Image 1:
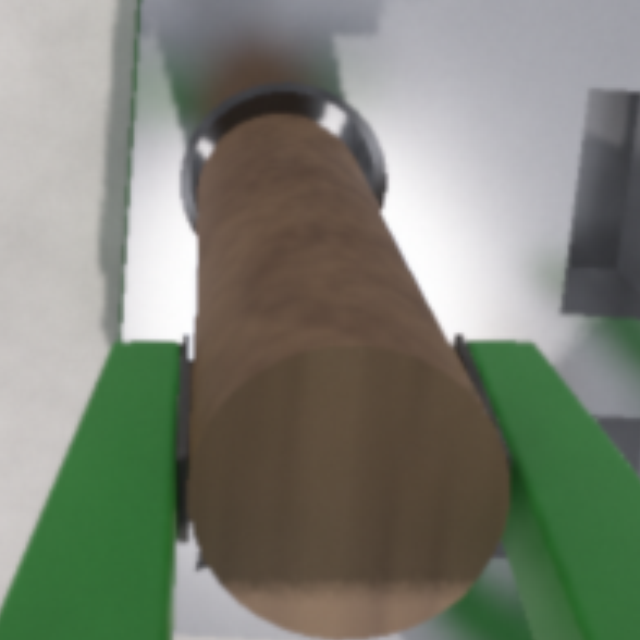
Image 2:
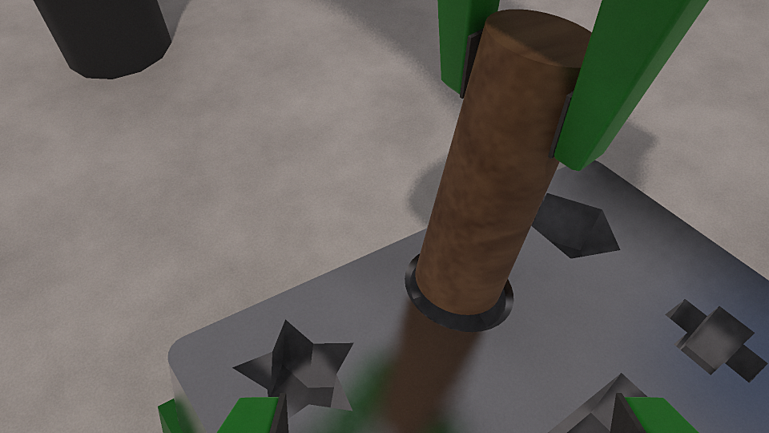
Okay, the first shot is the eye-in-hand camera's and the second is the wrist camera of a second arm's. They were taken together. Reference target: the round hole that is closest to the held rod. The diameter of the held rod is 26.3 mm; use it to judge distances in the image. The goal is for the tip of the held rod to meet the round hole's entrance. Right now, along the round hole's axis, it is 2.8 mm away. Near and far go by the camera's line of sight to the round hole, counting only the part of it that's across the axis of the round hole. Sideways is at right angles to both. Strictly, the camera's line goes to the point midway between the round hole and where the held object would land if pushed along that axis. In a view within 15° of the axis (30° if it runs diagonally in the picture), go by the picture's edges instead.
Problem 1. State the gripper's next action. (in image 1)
It's lined up and straight, so slide it straight in.
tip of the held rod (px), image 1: (280, 194)
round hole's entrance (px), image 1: (283, 184)
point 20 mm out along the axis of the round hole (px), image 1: (294, 227)
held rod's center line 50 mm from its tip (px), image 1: (312, 338)
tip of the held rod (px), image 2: (458, 279)
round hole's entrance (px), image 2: (459, 286)
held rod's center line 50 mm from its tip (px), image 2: (506, 145)
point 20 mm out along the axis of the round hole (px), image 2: (476, 240)
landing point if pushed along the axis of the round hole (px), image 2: (455, 285)
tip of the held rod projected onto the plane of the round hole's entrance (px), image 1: (279, 189)
